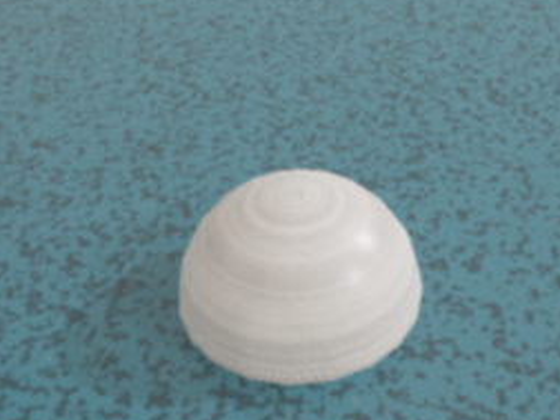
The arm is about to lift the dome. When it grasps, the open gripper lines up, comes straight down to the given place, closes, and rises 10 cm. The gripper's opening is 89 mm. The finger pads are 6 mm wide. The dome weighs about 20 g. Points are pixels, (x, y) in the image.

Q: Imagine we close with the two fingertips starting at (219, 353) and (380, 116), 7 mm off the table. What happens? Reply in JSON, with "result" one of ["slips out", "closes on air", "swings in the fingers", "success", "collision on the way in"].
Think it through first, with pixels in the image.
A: Way in: clear.
The fingers overlap it by 19 mm from their tips.
Width at the pads: 48 mm
Once gripped, the pads press on it about 15° from head-on.
Weight: about 20 g
Center of mass: (298, 255), 4 mm horizontally from the middle of where it's gripped
The pads can hold that.
Answer: {"result": "success"}
